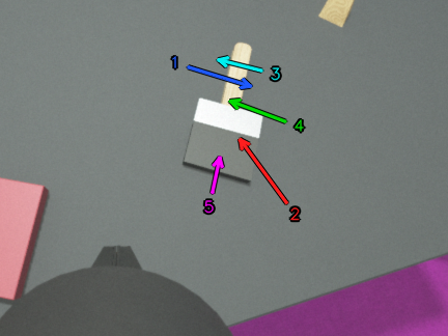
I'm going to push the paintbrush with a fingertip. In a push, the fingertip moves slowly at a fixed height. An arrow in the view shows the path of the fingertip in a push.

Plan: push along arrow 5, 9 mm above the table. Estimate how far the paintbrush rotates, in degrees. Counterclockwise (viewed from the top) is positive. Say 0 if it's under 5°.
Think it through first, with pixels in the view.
The push goes from (212, 192) to (219, 157).
In the view, it goes mostly up.
The center of mass is at (227, 119).
The push's line passes through the center of mass.
Pushing up, through the center of mass, slides it with almost no turn.
Answer: 0
